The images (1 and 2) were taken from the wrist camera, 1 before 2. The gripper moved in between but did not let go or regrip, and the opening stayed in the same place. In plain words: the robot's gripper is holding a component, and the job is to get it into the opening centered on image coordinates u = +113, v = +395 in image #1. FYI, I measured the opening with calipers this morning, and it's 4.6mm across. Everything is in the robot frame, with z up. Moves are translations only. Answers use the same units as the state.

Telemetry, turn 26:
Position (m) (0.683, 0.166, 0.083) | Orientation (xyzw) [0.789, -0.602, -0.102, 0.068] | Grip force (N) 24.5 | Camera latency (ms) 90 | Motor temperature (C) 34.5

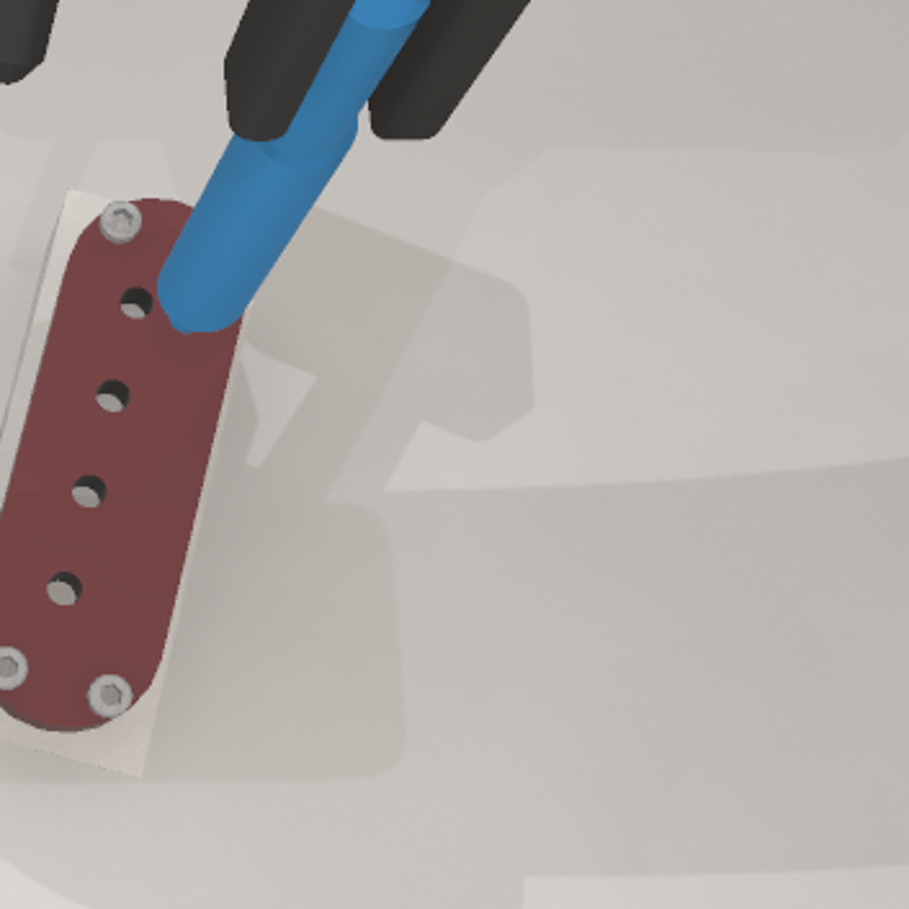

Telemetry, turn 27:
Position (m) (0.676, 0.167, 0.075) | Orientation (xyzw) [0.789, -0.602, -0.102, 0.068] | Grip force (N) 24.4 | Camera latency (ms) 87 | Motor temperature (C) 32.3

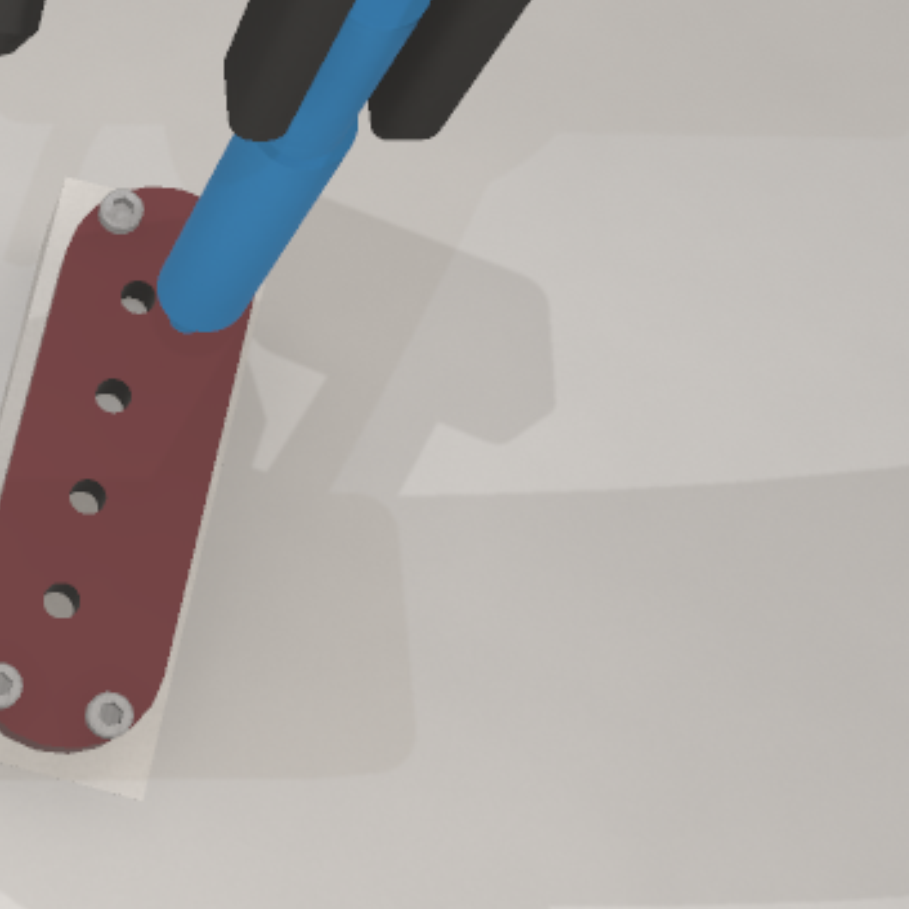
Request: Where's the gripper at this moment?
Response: (0.676, 0.167, 0.075)
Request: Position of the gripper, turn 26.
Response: (0.683, 0.166, 0.083)
